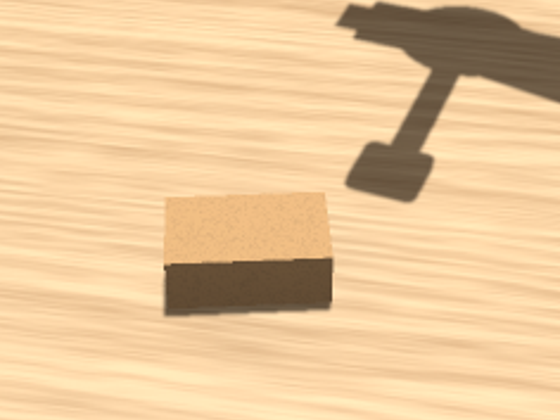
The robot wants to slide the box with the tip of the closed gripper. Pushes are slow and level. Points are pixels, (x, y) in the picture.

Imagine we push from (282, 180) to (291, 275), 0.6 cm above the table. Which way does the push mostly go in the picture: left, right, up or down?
down

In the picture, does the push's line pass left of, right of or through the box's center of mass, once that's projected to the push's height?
Right of it

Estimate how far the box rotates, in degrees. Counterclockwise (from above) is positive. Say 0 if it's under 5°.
-48
